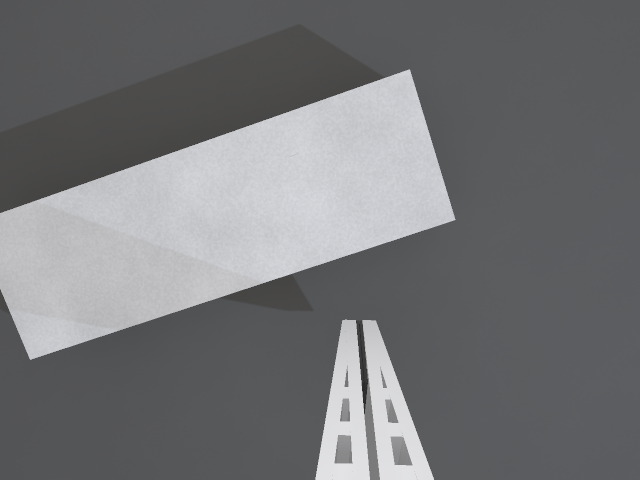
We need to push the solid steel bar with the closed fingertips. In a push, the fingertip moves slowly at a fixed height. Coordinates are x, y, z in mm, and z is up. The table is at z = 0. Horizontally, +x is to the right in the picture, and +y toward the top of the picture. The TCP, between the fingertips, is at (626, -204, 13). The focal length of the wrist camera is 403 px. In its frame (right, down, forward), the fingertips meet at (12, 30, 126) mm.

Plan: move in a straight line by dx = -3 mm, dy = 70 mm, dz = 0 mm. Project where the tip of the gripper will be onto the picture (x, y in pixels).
(350, 105)

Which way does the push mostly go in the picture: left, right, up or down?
up

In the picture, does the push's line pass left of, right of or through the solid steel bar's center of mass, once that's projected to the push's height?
Right of it

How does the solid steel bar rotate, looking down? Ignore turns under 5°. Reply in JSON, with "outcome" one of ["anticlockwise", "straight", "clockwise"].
{"outcome": "anticlockwise"}
